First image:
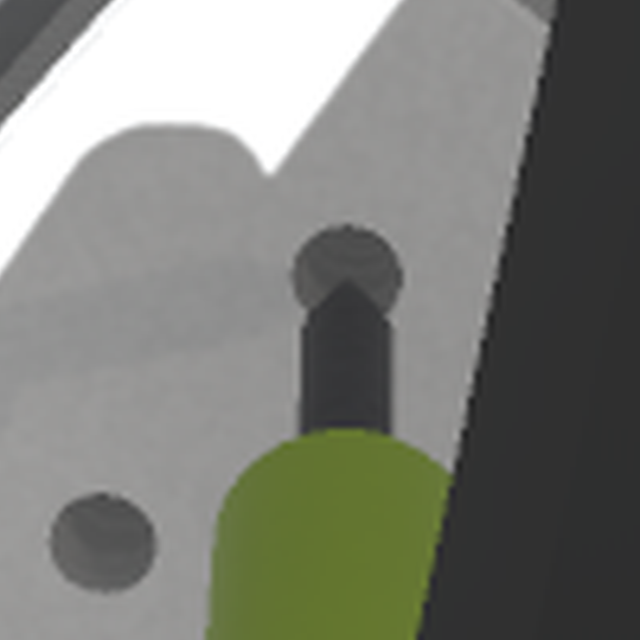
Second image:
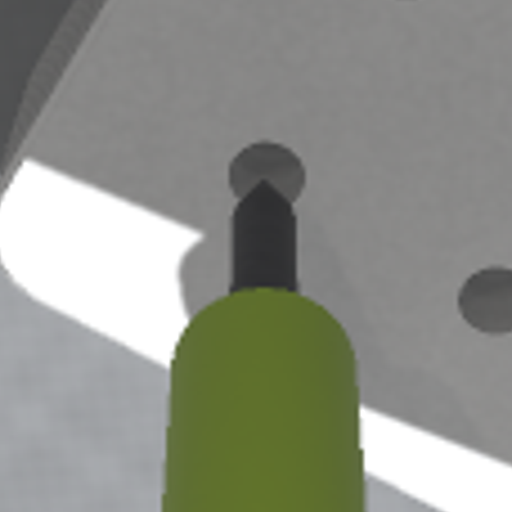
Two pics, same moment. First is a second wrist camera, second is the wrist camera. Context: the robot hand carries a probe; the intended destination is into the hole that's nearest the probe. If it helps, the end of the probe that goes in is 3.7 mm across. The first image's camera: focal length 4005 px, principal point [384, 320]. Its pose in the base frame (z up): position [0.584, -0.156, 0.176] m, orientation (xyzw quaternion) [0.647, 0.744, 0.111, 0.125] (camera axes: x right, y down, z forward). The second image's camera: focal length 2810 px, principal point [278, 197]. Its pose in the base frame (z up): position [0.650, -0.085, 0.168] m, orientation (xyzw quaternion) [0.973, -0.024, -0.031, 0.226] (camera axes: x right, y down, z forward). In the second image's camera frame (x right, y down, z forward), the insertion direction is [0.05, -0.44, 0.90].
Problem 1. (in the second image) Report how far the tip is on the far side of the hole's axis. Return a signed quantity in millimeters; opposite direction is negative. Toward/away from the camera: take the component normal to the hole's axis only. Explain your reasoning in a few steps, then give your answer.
The second image: tip at [263, 184], hole at [266, 177]
The first image: tip at [347, 283], hole at [347, 278]
Let g be the gap along the axis, d the offset away from the second image's camera, and s the offset to the right in the second image
s ≈ -0.1 mm
In the second image it looks 0.4 mm out along the axis: 0.44 g + 0.9 d = 0.4
In the first image it looks 0.1 mm across the axis (right is positive): -0.99 d - 0.15 s = 0.1
Solving: g = 1.1 mm, d = -0.1 mm
Answer: -0.1
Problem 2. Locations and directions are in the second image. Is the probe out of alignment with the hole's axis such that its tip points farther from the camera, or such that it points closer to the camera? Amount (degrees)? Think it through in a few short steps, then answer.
Tip at [263, 184]
30 mm back along its center line: [264, 417]
If it were straight, that would be at [230, 448]
The difference has a component of 33.9 px closer to the camera
At about 17.4 px/mm, that's 33.9 / 17.4 = 1.9 mm
Its rear end leans asin(1.9 / 30) = 4° that way, so its tip points farther from the camera
Answer: 4° farther
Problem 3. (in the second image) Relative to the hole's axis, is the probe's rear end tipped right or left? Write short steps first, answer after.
Tip at [263, 184]
30 mm back along its center line: [264, 417]
If it were straight, that would be at [230, 448]
The difference has a component of 29.2 px right
At about 20.26 px/mm, that's 29.2 / 20.26 = 1.4 mm
Its rear end leans asin(1.4 / 30) = 3° that way, so its tip points left
Answer: Right
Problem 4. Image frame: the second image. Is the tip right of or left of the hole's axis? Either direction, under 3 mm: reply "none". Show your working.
Tip at [263, 184], hole at [266, 177]
Gap along the axis ≈ 1.1 mm
Pushed straight in, it lands at [264, 176]
Its miss has a component of 2.1 px left
Scale that way ≈ 16.83 px/mm
Offset = 2.1 / 16.83 = 0.1 mm
Answer: none
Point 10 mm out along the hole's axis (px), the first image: [334, 358]
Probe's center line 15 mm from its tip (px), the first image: [346, 433]
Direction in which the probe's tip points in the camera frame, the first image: [-0.01, -0.39, 0.92]
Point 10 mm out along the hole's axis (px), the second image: [257, 254]
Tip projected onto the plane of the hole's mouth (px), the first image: [348, 275]
